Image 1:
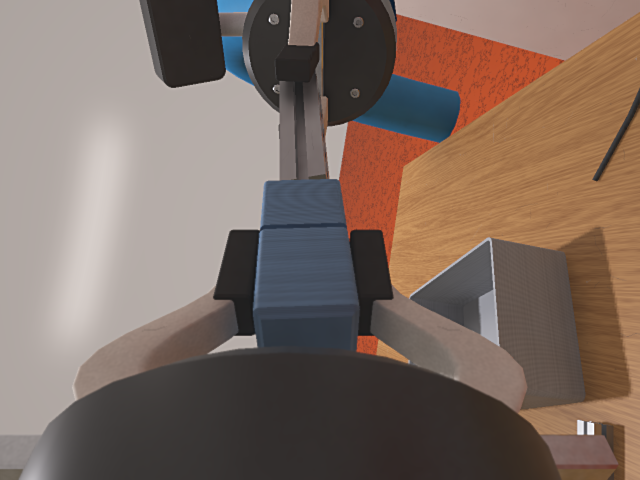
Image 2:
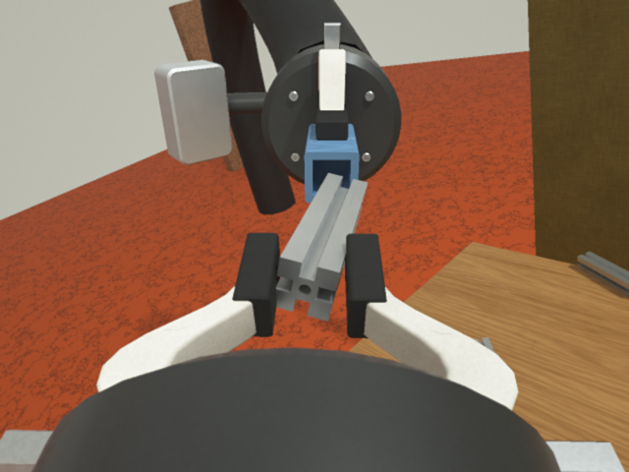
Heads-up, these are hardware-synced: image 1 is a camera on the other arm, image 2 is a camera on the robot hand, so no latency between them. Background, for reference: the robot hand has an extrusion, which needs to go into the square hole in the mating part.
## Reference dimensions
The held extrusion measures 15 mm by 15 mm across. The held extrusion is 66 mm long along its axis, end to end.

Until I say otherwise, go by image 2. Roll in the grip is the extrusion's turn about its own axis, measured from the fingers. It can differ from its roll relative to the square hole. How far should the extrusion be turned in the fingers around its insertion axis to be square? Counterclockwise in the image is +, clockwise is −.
10.3°
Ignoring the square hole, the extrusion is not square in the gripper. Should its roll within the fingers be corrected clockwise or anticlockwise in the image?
Anticlockwise
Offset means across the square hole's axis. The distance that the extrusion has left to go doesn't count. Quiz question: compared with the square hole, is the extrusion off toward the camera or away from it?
Away from it
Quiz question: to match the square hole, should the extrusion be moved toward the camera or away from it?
Toward it
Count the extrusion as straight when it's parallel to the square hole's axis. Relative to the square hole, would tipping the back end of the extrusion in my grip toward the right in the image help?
Yes
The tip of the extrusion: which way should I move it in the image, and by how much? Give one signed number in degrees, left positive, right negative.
10.1°
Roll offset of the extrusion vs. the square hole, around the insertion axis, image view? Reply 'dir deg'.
cw 10.3
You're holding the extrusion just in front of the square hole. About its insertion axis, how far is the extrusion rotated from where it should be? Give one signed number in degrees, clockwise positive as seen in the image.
+10.3°
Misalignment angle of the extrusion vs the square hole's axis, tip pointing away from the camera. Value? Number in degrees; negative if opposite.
1.1
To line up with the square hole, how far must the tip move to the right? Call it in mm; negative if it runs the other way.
-5
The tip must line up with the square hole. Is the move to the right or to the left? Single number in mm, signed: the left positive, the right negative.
5
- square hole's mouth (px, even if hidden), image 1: (302, 211)
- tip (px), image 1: (306, 194)
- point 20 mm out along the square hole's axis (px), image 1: (301, 176)
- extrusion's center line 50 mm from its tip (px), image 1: (302, 109)
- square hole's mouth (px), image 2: (331, 178)
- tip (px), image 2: (343, 196)
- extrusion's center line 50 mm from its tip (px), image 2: (317, 258)
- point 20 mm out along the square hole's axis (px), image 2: (331, 196)
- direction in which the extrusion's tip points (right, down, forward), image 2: [0.20, -0.44, 0.87]
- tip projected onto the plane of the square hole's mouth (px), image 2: (342, 181)
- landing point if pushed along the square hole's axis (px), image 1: (308, 223)
